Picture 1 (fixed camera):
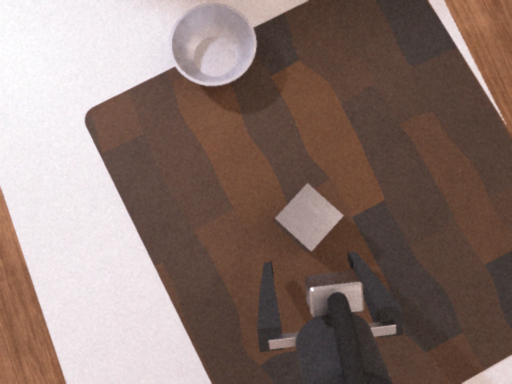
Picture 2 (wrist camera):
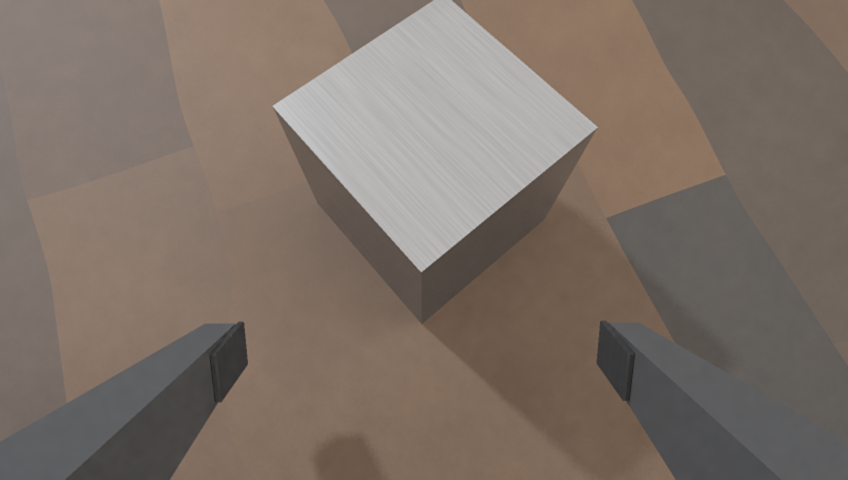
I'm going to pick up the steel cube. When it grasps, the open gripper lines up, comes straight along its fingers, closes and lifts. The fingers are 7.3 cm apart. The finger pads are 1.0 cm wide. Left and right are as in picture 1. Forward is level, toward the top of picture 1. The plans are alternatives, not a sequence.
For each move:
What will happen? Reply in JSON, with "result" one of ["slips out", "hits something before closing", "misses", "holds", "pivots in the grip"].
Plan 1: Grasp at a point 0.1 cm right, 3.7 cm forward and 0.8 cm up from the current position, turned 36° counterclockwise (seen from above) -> {"result": "holds"}
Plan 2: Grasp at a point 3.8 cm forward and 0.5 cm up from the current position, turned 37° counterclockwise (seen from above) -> {"result": "holds"}
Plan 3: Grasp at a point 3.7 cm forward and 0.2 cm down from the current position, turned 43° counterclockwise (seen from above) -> {"result": "holds"}
